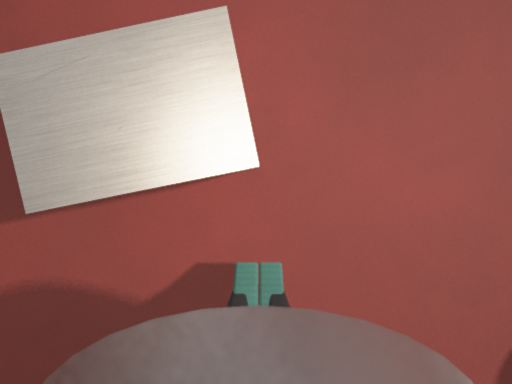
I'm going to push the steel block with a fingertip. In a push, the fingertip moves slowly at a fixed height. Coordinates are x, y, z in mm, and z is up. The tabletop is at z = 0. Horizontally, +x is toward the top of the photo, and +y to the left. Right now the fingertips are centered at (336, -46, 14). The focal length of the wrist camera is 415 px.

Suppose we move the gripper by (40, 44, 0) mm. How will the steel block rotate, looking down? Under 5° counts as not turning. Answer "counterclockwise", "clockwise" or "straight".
clockwise
